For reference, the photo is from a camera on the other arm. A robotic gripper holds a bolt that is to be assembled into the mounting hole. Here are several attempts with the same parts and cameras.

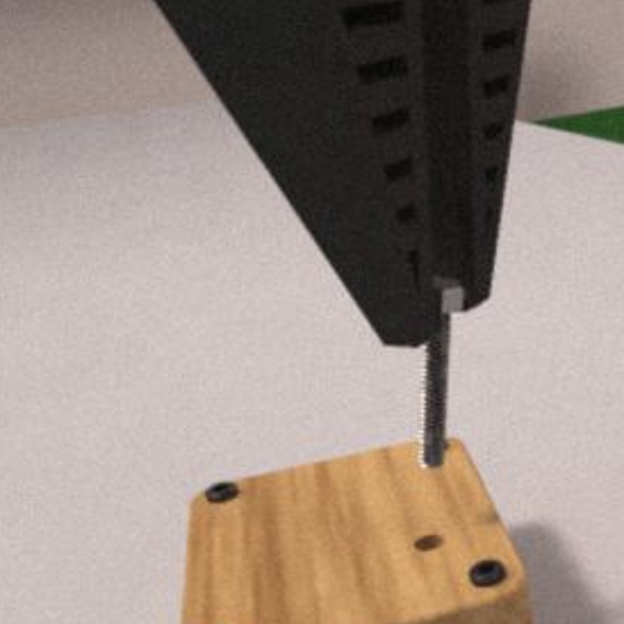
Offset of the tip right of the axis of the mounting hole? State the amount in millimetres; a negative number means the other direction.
3

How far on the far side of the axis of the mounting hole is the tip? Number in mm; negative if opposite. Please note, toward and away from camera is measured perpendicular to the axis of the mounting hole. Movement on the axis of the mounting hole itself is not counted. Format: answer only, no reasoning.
4

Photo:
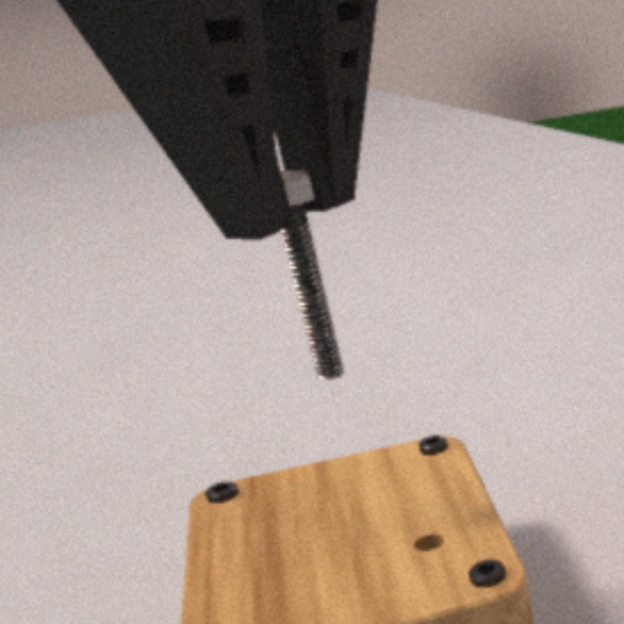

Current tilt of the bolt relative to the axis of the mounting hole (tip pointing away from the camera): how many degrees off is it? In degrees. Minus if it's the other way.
0

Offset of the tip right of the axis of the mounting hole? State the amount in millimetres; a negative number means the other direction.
-8

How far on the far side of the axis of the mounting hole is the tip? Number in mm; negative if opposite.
6
